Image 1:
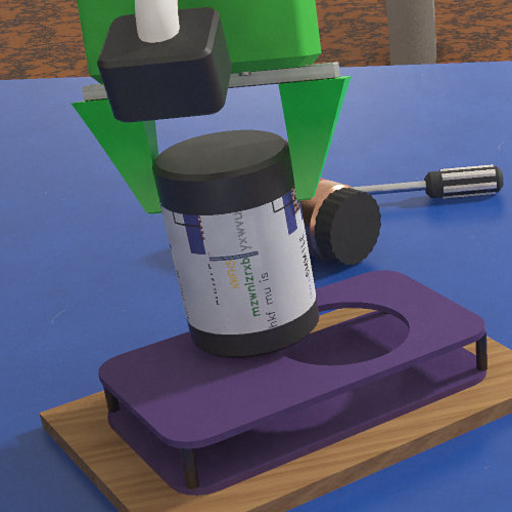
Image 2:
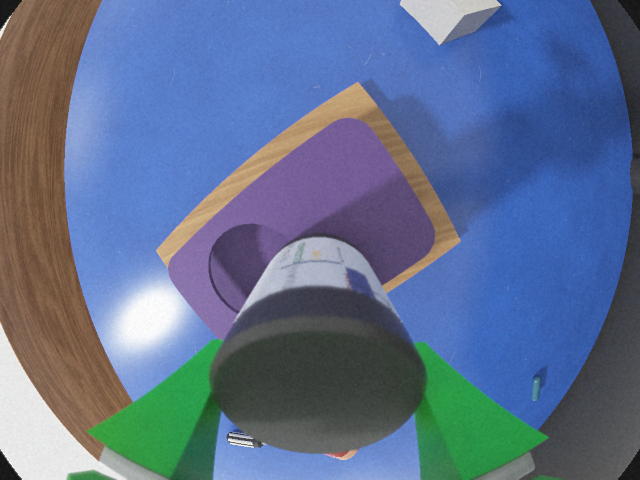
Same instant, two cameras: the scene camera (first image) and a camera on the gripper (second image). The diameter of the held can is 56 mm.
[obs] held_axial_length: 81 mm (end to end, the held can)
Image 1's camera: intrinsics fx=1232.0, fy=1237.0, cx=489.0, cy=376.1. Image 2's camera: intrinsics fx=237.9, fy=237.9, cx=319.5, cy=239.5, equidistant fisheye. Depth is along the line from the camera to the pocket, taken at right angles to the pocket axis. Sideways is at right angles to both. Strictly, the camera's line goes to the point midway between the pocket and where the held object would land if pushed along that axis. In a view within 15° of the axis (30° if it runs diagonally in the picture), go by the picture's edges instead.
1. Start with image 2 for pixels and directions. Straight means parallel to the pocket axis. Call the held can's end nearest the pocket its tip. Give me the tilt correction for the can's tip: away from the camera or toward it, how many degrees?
Toward the camera, 2°

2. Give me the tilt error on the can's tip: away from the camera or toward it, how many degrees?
Away from the camera, 2°

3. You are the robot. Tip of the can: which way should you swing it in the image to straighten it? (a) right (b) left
a

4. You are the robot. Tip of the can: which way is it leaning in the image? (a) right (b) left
b

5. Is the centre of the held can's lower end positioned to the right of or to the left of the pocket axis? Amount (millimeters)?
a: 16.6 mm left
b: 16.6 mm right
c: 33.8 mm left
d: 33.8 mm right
d

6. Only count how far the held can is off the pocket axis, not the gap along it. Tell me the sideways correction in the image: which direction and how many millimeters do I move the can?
Left, 33.8 mm
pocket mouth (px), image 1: x=341, y=332
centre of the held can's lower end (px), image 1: x=256, y=328
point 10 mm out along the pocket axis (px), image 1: x=339, y=311
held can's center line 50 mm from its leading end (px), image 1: x=235, y=222
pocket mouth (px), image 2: x=254, y=276
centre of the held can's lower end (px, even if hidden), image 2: x=319, y=283
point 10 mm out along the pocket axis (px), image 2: x=248, y=283
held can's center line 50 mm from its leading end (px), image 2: x=318, y=340
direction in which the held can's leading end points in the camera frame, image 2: [0.00, -0.23, 0.97]
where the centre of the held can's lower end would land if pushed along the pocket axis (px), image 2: x=319, y=281
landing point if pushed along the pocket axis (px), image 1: x=257, y=334

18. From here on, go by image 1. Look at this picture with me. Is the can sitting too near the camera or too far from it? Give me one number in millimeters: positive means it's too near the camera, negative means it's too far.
-7.2 mm

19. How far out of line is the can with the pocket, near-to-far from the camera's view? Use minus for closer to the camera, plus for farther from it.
+7.2 mm
